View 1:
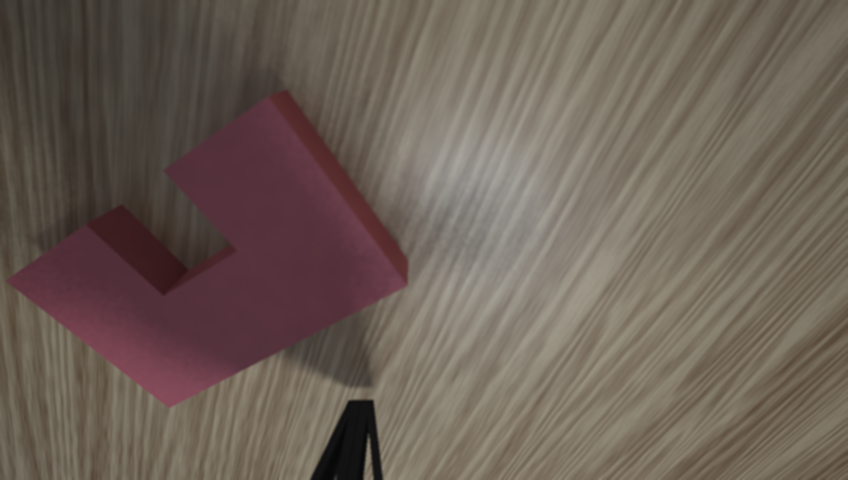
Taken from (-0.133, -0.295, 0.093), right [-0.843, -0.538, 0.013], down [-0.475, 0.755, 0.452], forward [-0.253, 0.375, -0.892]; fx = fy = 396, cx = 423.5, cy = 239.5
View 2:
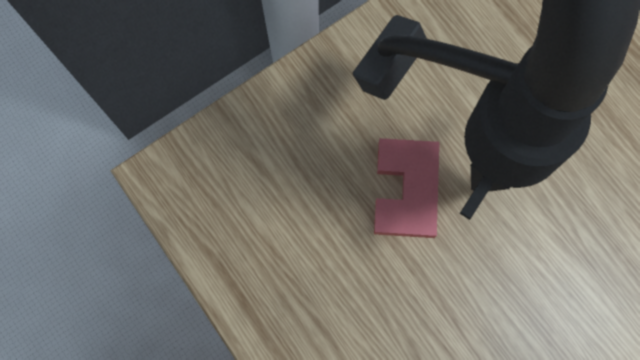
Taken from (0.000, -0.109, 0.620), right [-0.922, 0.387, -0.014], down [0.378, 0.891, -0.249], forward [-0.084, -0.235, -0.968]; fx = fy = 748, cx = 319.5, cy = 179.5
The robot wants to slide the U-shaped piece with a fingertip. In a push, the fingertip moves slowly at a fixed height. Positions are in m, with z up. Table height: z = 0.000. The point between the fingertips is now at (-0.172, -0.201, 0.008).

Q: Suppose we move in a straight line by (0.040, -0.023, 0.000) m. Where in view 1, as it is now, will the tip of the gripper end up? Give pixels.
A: (267, 296)

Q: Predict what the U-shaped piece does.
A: It slides, and turns counterclockwise by about 5° (seen from above).

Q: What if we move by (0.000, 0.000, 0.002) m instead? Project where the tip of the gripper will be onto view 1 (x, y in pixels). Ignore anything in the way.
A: (361, 410)
